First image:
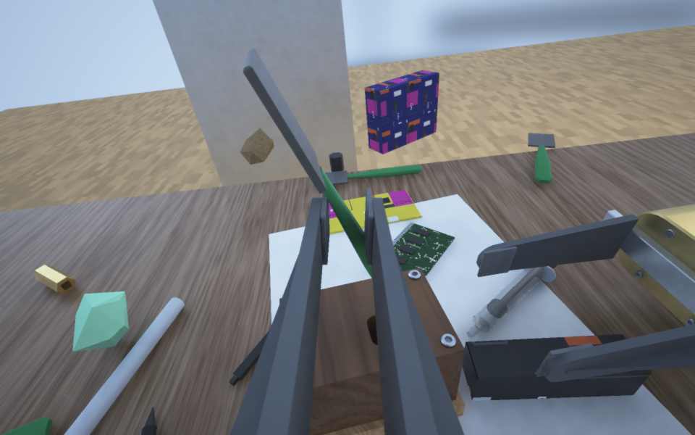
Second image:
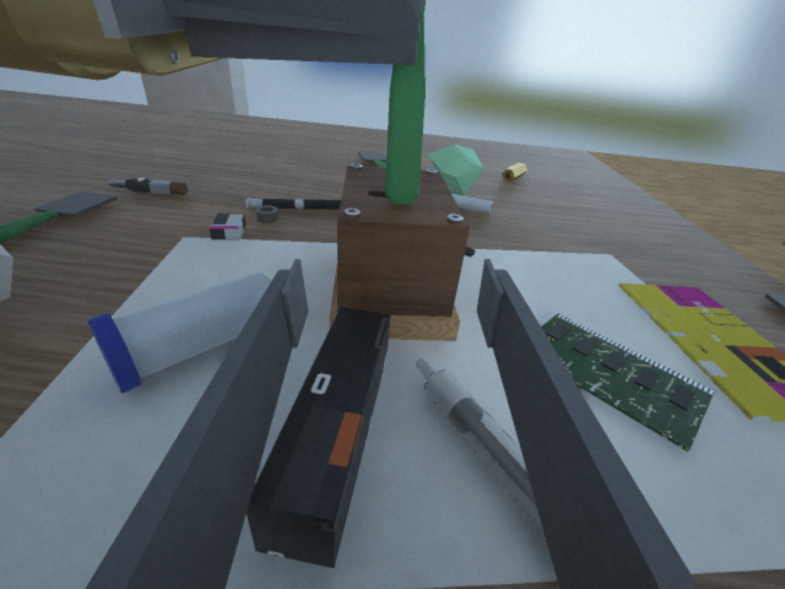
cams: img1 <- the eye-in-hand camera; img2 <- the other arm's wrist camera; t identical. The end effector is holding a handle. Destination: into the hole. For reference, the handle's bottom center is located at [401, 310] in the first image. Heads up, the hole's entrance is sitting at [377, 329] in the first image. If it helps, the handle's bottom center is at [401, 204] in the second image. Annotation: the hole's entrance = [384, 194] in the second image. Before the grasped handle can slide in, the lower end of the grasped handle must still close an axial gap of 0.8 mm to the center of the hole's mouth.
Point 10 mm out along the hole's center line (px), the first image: [376, 316]
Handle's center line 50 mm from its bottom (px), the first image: [363, 247]
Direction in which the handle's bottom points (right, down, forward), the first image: [0.42, 0.69, 0.59]
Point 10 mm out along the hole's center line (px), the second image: [386, 173]
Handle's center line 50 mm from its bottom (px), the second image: [408, 80]
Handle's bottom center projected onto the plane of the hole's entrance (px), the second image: [401, 205]
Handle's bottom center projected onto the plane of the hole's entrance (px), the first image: [402, 312]

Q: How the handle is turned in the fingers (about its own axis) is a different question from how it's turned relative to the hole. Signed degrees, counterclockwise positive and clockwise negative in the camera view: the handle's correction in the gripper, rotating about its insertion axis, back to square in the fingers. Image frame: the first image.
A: -13°

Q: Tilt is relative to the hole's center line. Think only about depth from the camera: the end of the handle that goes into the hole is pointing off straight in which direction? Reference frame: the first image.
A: Away from the camera

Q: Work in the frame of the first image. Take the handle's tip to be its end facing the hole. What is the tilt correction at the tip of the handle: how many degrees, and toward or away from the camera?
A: 6° toward the camera

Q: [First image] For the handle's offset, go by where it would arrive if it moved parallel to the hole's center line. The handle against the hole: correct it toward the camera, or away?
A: toward the camera

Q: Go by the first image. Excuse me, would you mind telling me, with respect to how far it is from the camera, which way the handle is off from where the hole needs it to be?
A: Too far from the camera

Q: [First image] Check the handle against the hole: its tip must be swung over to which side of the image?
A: Left

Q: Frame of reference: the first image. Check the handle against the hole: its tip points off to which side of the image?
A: Right

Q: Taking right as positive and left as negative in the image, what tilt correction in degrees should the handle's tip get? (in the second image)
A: -2°
